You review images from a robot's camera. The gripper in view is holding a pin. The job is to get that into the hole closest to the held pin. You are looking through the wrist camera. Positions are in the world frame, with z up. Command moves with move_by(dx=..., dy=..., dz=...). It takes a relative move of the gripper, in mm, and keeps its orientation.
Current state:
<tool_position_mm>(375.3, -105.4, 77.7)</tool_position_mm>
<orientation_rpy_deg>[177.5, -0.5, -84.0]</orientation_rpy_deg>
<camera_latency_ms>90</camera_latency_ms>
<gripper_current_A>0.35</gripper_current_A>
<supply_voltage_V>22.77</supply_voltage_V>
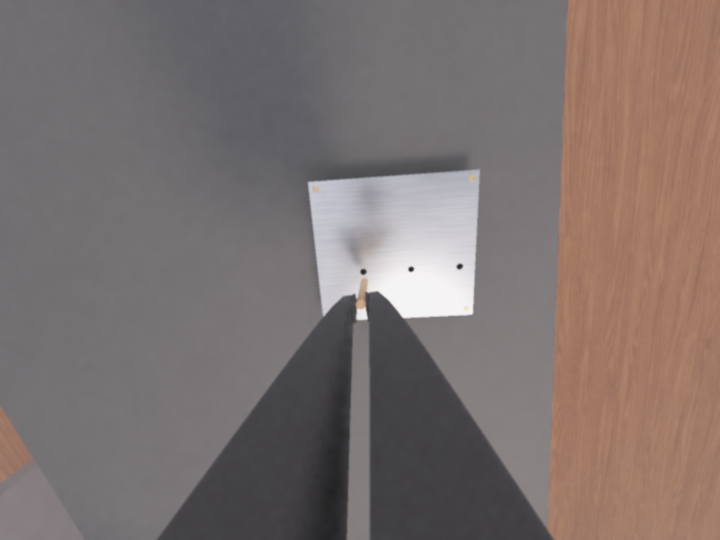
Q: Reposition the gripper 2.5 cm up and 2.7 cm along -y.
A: move_by(dx=0.0, dy=-27.0, dz=25.0)

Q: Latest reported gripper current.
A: 0.35 A
